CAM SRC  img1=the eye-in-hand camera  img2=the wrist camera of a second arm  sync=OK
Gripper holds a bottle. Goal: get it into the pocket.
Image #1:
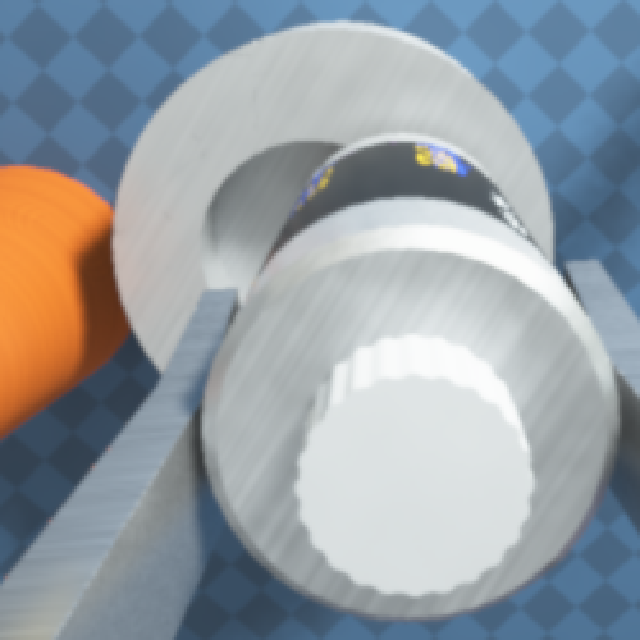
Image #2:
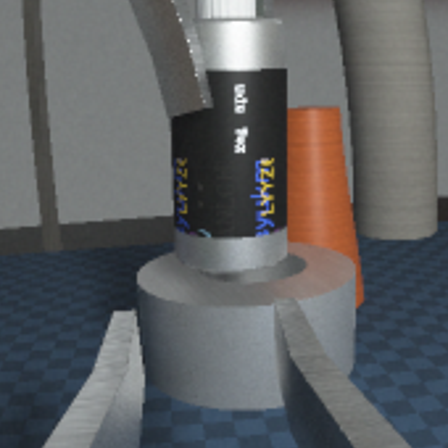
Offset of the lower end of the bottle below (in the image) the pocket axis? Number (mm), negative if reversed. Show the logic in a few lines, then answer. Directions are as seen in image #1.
Leading end at [400, 242], pocket at [311, 249]
Gap along the axis ≈ 10.3 mm
Pushed straight in, it lands at [400, 231]
Its miss has a component of 17.5 px up in the image
Scale that way ≈ 4.09 px/mm
Offset = 17.5 / 4.09 = 4.3 mm
Answer: -4.3
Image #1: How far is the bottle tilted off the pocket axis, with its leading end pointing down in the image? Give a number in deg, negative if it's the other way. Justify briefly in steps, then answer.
Leading end at [400, 242]
50 mm back along its center line: [404, 306]
If it were straight, that would be at [406, 316]
The difference has a component of 9.9 px up in the image
At about 5.49 px/mm, that's 9.9 / 5.49 = 1.8 mm
Its back end leans asin(1.8 / 50) = 2° that way, so its leading end points down in the image
Answer: 2
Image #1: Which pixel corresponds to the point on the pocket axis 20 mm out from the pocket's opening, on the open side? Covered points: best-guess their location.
[304, 274]
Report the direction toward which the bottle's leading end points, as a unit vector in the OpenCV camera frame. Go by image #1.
[-0.02, -0.15, 0.99]
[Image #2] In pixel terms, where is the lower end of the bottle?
[231, 256]
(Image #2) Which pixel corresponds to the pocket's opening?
[253, 265]
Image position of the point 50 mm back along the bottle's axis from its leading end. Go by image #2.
[229, 145]
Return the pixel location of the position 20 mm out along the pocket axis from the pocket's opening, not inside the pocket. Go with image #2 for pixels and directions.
[251, 225]
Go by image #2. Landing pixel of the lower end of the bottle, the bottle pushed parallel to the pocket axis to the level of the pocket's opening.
[232, 278]
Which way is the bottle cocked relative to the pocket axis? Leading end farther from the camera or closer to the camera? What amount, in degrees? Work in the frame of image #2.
farther, 1°
